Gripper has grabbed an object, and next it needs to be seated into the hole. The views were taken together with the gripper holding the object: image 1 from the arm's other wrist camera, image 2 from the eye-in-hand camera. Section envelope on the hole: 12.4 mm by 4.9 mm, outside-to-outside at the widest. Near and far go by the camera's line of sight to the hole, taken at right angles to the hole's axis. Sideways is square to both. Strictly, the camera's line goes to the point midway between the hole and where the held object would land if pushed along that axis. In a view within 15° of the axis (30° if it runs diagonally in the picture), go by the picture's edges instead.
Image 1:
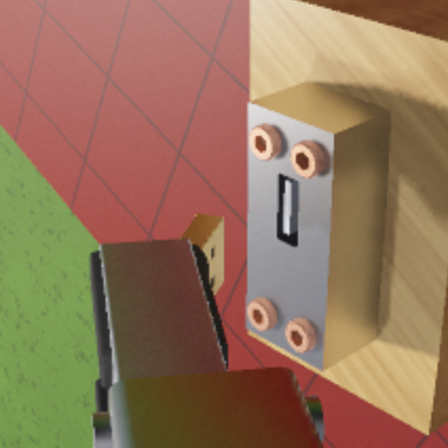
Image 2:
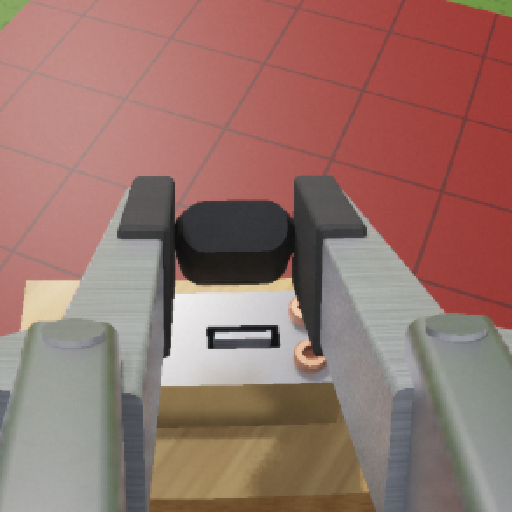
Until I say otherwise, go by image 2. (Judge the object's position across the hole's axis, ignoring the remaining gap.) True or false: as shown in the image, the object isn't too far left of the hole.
False
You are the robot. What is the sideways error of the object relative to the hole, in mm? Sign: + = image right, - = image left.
-2 mm
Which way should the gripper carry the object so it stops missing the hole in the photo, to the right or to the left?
It should carry it to the right.
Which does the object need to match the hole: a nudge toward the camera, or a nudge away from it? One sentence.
It needs a nudge toward the camera.
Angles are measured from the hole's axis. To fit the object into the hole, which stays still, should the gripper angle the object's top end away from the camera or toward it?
Angle the top end 29 degrees away from the camera.
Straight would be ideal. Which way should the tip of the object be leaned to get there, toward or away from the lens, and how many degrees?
Toward the lens, 29°
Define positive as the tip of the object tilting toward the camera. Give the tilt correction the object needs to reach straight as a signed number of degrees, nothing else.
29
